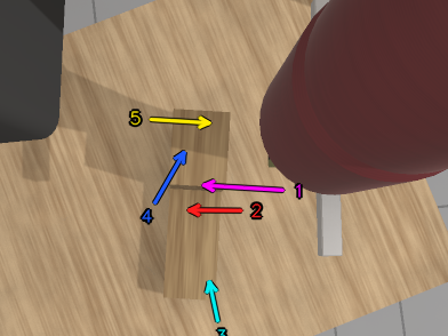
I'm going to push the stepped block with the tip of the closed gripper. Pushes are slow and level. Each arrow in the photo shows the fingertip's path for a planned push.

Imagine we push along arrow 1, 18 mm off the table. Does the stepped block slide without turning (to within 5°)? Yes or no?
Yes
